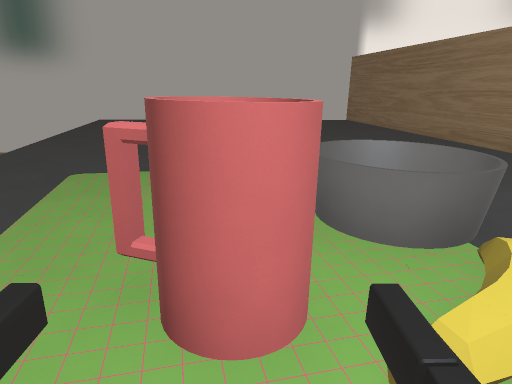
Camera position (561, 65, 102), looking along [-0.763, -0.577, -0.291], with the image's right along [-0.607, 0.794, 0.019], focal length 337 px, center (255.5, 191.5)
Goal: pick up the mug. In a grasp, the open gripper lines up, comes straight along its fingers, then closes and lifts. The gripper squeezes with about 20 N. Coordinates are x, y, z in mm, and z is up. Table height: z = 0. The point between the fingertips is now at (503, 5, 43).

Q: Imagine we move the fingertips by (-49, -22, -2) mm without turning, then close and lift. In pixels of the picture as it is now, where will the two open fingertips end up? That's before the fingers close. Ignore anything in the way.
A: (147, 233) and (356, 234)

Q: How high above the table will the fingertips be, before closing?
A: 42 mm

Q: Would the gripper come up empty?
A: No.

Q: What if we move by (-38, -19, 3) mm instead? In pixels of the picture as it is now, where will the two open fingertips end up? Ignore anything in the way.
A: (127, 233) and (355, 234)

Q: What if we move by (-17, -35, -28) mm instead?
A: (64, 310) and (289, 310)

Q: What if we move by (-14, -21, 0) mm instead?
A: (62, 262) and (323, 262)
